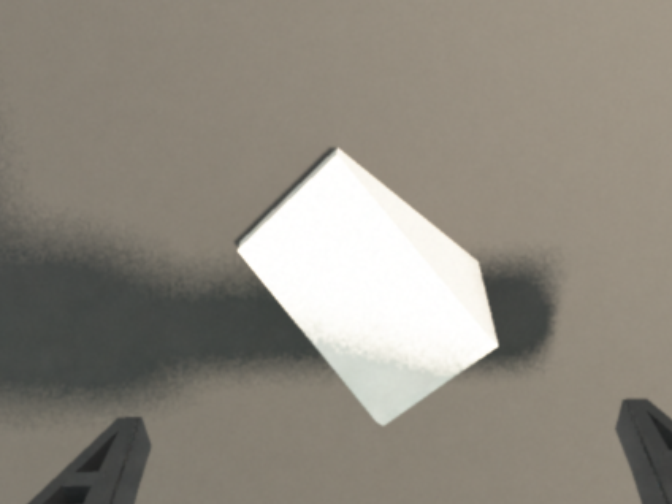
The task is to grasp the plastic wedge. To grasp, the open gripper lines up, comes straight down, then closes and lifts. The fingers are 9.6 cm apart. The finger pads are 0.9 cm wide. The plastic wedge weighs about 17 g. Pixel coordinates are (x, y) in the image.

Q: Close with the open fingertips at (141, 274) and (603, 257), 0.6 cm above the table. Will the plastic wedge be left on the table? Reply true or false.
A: true
